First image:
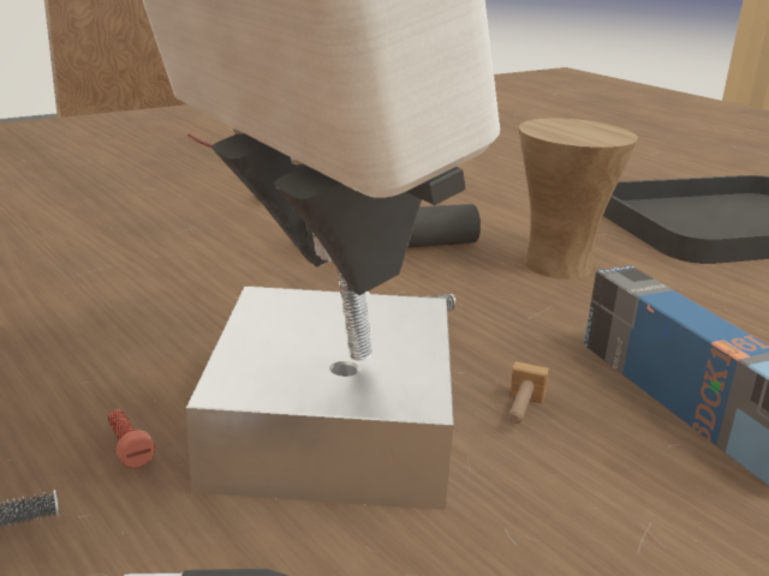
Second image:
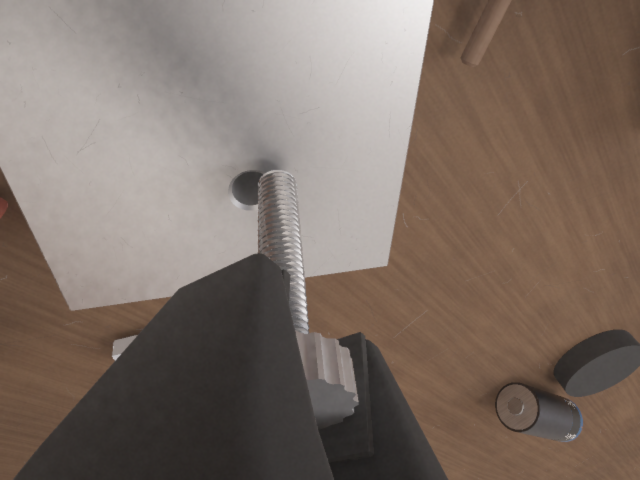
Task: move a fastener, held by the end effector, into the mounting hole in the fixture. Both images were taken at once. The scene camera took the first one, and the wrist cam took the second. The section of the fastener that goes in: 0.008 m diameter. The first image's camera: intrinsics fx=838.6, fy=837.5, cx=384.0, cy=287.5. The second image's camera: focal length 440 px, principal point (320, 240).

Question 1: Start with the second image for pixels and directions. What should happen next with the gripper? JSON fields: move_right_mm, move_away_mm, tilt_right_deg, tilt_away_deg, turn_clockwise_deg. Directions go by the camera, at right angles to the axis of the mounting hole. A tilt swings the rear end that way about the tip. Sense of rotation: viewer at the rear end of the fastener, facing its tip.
{"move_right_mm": -5.4, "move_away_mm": 2.6, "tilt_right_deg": 9, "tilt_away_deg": -6, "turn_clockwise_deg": 0}
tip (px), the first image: (360, 354)
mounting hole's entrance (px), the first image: (344, 368)
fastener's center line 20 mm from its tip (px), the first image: (354, 303)
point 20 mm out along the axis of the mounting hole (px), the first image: (346, 313)
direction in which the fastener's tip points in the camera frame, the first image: [0.09, 0.85, 0.52]
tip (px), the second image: (277, 184)
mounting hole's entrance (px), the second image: (252, 191)
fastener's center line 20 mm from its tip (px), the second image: (280, 258)
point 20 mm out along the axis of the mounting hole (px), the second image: (265, 251)
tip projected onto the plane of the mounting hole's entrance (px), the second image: (274, 174)
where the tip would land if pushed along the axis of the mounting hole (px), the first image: (360, 364)
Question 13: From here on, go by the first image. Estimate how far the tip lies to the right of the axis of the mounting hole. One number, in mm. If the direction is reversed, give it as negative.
+5.1
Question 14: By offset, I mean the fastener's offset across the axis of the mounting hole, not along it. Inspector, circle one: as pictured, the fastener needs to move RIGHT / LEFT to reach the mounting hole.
Left
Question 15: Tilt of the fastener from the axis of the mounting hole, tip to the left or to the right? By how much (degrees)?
right, 8°
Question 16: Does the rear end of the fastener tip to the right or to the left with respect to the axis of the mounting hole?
left
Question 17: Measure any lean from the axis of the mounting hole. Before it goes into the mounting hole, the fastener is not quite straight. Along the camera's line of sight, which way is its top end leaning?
Toward the camera
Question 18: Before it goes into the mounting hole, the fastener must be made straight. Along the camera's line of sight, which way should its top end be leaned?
Away from the camera
